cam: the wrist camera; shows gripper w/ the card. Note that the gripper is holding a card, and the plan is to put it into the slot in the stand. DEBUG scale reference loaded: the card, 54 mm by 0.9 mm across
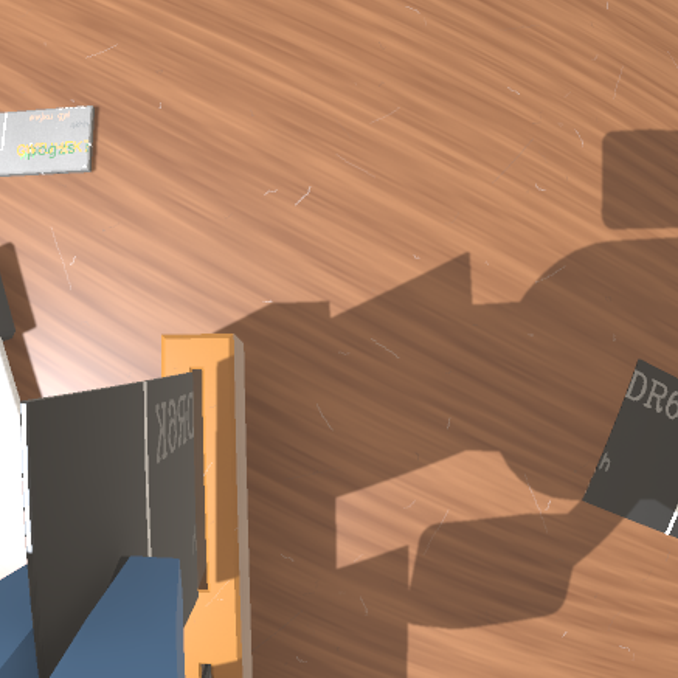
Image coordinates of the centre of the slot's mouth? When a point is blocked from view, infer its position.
(198, 482)

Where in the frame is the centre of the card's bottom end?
(193, 489)

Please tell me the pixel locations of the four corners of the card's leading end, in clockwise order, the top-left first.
(189, 378), (192, 378), (198, 591), (194, 591)

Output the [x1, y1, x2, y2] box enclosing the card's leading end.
[189, 378, 198, 591]

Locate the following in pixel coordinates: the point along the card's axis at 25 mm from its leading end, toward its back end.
(169, 517)

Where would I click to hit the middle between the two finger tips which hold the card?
(117, 570)

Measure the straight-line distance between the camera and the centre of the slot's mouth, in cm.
15.5 cm

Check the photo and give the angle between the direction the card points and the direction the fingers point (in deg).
14

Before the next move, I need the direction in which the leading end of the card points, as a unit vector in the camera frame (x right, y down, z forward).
[0.07, 0.23, 0.97]

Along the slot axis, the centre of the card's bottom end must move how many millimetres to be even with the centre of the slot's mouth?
Can't tell exactly from nearly end-on: about 0 to 15 mm. A look from the side would settle it.

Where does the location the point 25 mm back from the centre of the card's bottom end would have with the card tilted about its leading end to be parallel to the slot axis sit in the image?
(176, 511)

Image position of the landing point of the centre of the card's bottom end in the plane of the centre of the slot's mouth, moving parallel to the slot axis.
(197, 482)

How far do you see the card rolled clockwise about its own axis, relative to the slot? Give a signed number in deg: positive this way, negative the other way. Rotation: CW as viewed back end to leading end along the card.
0

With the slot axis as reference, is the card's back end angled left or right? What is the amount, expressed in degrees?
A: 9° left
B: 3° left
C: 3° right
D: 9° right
B

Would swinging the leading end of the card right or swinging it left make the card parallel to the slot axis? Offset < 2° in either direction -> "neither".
left

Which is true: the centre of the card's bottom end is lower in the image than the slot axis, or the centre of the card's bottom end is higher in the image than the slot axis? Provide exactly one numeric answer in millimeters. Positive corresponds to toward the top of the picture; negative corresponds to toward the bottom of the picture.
0.0

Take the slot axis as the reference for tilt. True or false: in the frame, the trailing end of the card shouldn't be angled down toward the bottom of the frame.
True
